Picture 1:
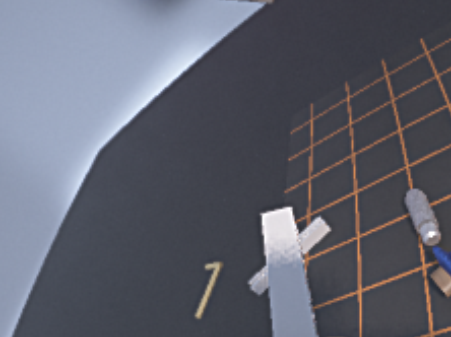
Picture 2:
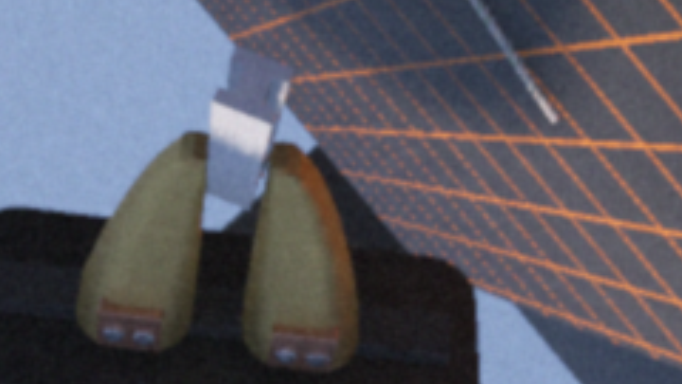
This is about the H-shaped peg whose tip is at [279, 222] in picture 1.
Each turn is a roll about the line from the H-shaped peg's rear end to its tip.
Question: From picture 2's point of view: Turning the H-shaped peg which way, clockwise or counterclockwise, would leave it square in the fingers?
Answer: Counterclockwise

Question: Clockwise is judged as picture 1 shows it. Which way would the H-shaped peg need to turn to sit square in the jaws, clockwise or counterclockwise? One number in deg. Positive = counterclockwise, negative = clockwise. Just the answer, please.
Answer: -16

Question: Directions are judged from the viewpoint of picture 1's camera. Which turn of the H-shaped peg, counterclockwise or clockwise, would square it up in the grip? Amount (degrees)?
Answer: 16 deg clockwise

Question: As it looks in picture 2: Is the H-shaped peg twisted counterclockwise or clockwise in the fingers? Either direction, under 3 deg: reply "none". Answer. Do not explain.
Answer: Clockwise
